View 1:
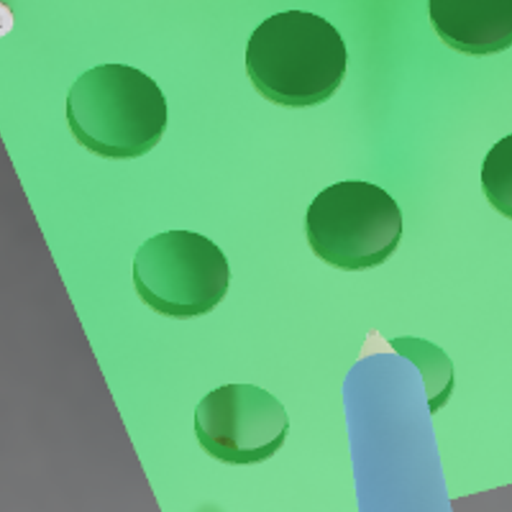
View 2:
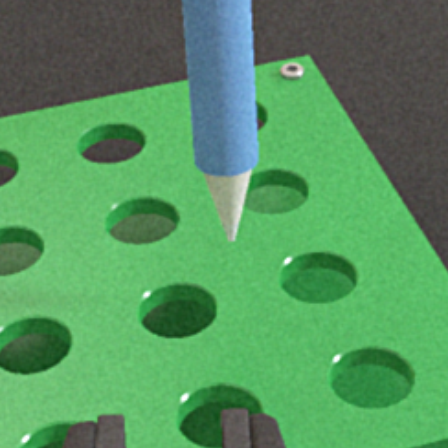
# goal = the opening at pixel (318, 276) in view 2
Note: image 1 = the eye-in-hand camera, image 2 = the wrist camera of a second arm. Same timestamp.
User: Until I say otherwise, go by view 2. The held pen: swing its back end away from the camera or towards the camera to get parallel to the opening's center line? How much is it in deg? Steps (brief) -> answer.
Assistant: If it were straight, the held pen would be seen about 49° from end-on
It's seen about 55° from end-on
Its back end leans 55 - 49 = 6° away from the camera, so its leading end points towards the camera
Final answer: 6° towards
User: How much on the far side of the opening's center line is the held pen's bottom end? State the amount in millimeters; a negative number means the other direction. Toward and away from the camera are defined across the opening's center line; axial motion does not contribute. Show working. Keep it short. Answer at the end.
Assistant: View 2: leading end at [231, 239], opening at [318, 276]
View 1: leading end at [372, 331], opening at [407, 379]
Let g be the gap along the axis, d the offset away from view 2's camera, and s the offset to the right in view 2
s ≈ -14.1 mm
In view 2 it looks 5.9 mm out along the axis: 0.74 g + 0.67 d + 0.03 s = 5.9
In view 1 it looks -4.4 mm across the axis (right is positive): 1.0 d - 0.02 s = -4.4
Solving: g = 12.8 mm, d = -4.7 mm
Final answer: -4.7
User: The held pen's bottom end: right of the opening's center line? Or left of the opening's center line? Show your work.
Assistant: Leading end at [231, 239], opening at [318, 276]
Gap along the axis ≈ 12.6 mm
Pushed straight in, it lands at [234, 297]
Its miss has a component of 84.1 px left
Scale that way ≈ 5.96 px/mm
Offset = 84.1 / 5.96 = 14.1 mm
Final answer: Left
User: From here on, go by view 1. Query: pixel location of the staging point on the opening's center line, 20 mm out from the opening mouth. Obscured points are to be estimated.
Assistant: [408, 454]
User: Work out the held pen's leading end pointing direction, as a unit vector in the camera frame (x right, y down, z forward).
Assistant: [-0.13, -0.40, 0.91]
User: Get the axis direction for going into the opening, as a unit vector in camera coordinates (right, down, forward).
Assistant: [-0.04, -0.41, 0.91]
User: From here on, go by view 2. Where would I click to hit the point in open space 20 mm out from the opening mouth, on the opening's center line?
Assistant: [316, 183]
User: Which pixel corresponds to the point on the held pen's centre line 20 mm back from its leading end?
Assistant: [224, 134]
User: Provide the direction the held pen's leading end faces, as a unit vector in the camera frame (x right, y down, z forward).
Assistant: [0.06, 0.86, 0.50]
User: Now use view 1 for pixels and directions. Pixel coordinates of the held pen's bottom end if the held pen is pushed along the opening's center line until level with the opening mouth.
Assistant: [373, 289]
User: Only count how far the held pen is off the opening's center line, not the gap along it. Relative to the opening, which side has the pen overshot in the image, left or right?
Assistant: Left
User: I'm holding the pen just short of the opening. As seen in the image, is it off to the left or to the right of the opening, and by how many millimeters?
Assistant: To the left, 4.6 mm
